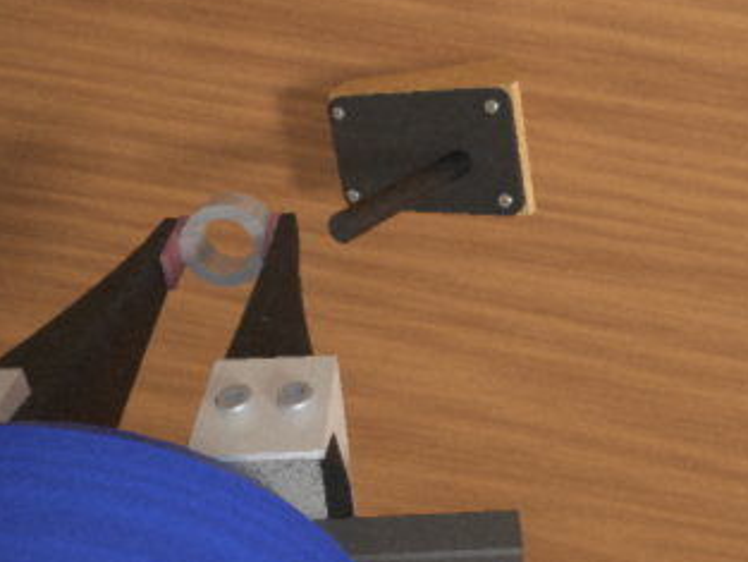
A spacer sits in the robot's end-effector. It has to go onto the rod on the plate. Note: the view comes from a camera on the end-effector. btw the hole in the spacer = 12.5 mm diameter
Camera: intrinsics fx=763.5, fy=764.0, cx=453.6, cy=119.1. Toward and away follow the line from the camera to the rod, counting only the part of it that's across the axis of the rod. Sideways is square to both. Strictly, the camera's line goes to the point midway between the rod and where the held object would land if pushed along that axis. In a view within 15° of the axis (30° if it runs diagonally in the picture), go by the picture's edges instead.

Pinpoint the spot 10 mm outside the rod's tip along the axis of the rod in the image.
(314,243)
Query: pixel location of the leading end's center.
(234,230)
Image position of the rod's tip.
(340,228)
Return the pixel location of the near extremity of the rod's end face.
(350,223)
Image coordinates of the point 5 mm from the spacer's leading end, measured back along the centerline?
(228,239)
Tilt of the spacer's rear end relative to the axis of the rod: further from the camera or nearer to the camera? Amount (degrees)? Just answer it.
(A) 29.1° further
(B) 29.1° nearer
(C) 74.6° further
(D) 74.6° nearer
B
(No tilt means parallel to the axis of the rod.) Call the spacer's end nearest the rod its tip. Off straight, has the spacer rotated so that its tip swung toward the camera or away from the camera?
Away from the camera
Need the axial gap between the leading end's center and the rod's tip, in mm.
30.1
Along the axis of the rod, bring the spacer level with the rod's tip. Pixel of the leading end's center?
(323,188)
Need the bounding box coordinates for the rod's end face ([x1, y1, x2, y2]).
[327, 213, 353, 244]
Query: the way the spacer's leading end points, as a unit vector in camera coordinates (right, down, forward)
[-0.03, -0.24, 0.97]
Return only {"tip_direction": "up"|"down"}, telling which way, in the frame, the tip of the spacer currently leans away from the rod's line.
{"tip_direction": "up"}
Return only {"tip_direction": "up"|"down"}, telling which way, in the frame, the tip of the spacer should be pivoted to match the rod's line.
{"tip_direction": "down"}
